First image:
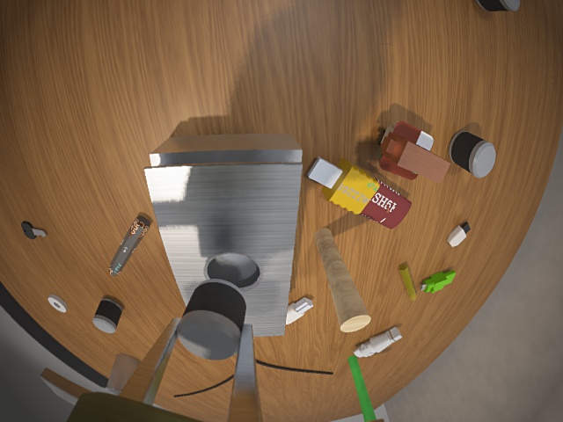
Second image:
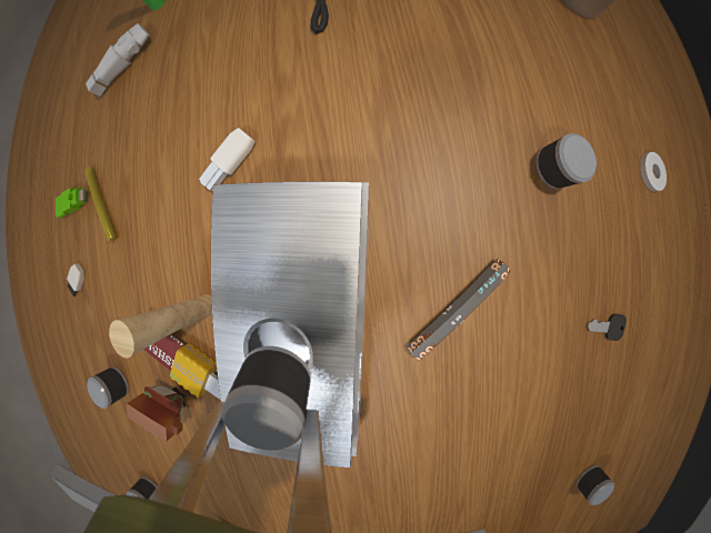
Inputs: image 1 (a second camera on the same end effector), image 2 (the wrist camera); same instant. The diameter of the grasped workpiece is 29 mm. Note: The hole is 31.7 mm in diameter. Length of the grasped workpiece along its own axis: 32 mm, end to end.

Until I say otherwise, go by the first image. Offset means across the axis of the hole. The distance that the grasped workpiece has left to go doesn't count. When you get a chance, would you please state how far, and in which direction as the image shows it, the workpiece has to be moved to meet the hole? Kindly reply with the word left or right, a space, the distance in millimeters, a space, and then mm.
right 6.3 mm

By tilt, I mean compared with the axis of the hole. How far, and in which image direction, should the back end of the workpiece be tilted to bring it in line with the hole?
8° to the right

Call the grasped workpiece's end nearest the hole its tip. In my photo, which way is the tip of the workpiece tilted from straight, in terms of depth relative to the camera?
Away from the camera

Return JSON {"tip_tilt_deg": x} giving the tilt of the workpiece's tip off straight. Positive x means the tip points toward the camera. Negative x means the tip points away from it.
{"tip_tilt_deg": -13}
